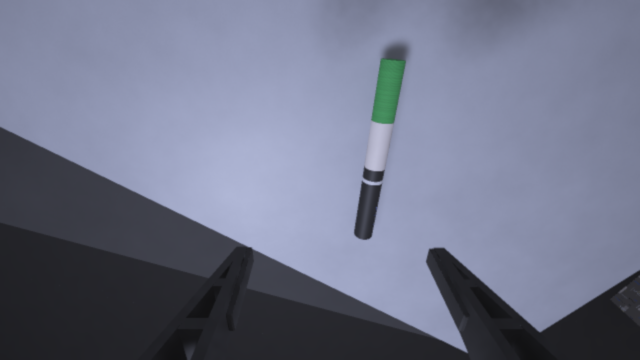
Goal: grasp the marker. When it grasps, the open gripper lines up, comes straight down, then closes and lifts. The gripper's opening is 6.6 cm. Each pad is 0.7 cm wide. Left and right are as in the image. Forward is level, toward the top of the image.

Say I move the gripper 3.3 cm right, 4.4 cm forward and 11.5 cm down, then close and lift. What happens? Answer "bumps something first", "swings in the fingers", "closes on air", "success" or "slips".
success
